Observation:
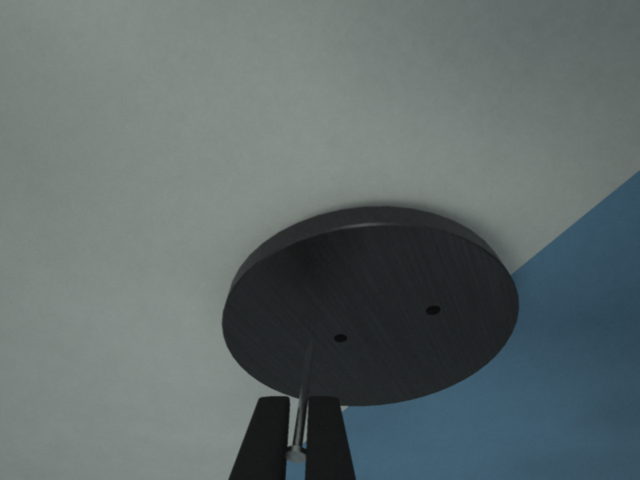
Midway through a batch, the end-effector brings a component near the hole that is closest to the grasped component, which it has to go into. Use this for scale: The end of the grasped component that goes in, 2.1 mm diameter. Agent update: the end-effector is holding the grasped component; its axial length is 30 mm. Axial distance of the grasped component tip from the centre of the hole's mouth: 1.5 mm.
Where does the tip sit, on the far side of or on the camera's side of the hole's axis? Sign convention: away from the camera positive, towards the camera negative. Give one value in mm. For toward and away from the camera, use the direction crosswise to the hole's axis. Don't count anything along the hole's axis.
-2.0
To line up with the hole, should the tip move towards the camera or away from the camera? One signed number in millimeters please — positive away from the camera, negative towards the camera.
2.0
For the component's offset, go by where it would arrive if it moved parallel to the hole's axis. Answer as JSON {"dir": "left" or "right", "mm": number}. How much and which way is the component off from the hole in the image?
{"dir": "left", "mm": 8.1}
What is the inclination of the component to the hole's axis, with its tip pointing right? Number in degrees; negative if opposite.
5
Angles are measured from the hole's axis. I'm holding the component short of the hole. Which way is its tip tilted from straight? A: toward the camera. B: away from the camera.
B
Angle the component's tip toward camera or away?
toward
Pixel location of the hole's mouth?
(340, 338)
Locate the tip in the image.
(312, 339)
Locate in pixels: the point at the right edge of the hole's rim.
(347, 338)
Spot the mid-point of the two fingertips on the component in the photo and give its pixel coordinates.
(299, 401)
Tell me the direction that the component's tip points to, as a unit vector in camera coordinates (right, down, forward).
[0.09, -0.52, 0.85]
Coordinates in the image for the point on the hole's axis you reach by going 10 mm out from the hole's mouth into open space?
(342, 371)
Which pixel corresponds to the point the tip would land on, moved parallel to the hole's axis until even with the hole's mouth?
(312, 334)
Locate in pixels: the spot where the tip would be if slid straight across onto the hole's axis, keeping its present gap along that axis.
(340, 342)
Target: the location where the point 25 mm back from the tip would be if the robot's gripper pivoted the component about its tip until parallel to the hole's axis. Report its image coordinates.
(310, 439)
